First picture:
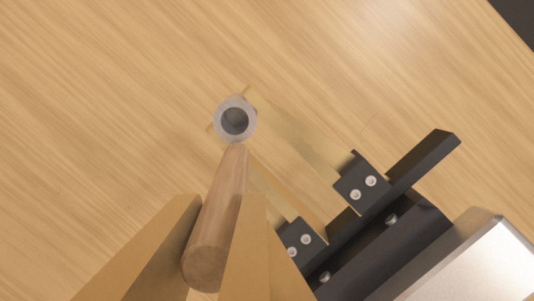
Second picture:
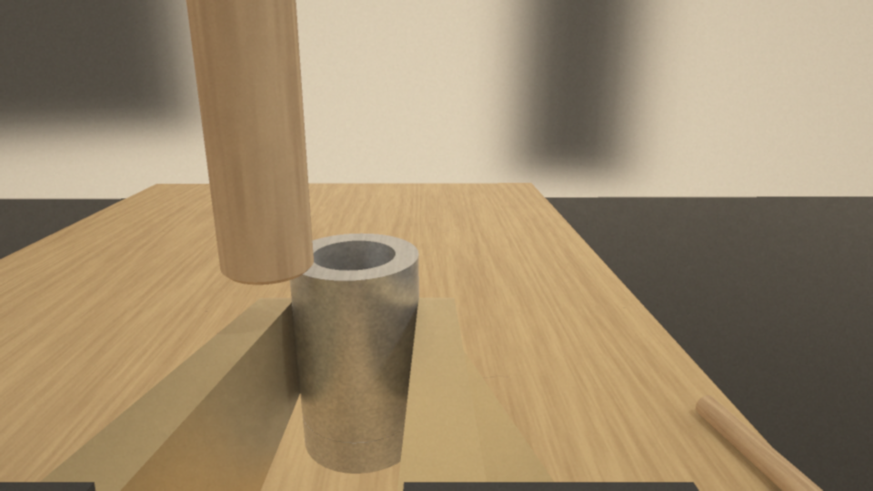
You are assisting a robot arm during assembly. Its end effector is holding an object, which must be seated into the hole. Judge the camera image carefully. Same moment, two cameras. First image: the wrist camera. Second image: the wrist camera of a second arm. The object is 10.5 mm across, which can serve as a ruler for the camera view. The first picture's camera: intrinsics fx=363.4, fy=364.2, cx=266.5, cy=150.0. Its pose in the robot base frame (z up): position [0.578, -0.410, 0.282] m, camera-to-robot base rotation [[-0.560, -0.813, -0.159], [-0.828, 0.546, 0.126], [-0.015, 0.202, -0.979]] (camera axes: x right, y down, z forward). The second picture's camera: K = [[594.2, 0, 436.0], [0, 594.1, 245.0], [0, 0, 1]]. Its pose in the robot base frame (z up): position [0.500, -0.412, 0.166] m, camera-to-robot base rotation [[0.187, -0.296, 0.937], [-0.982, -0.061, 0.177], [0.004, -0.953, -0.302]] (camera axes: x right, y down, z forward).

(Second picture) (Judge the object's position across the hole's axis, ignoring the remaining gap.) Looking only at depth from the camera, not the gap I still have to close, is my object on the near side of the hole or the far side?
It's on the near side.
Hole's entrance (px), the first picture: (234, 121)
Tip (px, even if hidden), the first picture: (237, 155)
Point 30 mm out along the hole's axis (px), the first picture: (227, 136)
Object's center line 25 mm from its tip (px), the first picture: (232, 173)
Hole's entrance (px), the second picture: (354, 254)
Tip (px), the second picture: (268, 268)
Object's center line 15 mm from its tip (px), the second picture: (255, 140)
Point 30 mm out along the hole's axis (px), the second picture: (341, 13)
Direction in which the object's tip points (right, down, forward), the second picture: [-0.01, 0.94, 0.34]
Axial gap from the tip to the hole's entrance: 2.1 mm
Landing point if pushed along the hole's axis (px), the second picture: (270, 285)
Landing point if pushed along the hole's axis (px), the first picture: (237, 153)
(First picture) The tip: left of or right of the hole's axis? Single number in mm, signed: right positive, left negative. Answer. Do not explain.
+0.9
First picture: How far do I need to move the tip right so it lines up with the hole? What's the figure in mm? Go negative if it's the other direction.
-0.9
